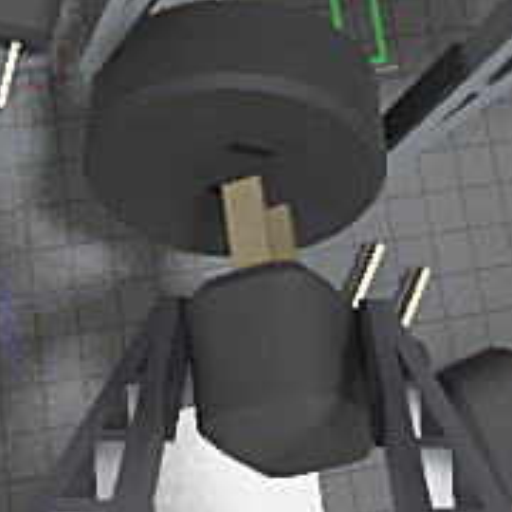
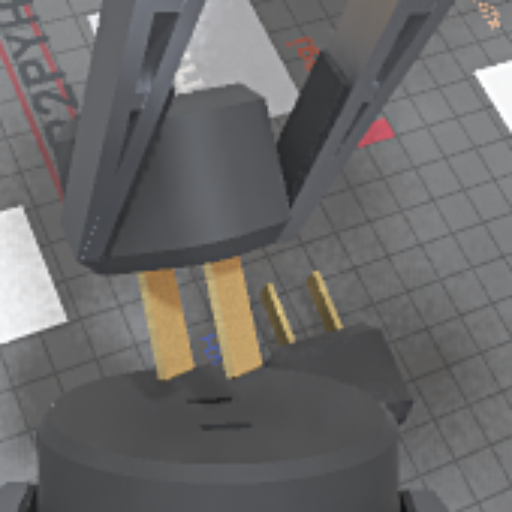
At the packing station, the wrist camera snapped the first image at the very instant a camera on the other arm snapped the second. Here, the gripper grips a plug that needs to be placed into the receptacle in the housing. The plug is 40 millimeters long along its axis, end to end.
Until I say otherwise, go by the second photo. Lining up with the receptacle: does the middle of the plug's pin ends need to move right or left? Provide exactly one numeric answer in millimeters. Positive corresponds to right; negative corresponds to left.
1.1
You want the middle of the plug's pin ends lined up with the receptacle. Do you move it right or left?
right
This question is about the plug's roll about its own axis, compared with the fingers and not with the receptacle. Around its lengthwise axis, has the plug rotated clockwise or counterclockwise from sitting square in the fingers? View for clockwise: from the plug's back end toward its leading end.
counterclockwise
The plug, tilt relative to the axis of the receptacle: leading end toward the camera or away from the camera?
toward
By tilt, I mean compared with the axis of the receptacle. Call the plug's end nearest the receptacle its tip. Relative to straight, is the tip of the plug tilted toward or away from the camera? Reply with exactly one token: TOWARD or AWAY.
TOWARD
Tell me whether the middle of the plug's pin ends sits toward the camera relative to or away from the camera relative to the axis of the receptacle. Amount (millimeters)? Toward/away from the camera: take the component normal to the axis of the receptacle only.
4.3 mm toward
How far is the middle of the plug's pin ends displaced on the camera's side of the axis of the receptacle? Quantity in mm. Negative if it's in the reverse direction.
4.3
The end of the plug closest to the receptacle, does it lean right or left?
It leans right.
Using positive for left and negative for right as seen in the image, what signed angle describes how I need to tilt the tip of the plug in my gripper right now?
11°
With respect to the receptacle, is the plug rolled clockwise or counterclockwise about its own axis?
counterclockwise
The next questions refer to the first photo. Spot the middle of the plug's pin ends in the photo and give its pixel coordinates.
[256, 194]
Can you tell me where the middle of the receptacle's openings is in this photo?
[238, 171]
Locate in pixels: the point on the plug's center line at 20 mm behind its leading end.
[275, 316]
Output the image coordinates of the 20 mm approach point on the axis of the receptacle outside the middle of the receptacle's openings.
[237, 278]
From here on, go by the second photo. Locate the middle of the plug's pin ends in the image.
[210, 374]
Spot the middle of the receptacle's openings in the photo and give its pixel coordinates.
[218, 413]
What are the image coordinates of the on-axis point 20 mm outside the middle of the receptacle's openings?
[216, 275]
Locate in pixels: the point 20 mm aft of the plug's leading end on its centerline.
[181, 235]
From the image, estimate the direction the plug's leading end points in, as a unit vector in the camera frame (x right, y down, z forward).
[0.20, 0.98, -0.08]
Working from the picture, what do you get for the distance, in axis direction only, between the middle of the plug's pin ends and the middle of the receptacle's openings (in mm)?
6.7
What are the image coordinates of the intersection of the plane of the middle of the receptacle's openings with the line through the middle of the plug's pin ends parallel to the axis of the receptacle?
[211, 422]
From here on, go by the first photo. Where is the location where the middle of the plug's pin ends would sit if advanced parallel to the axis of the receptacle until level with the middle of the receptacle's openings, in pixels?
[255, 160]
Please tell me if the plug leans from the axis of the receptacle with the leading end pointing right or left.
left
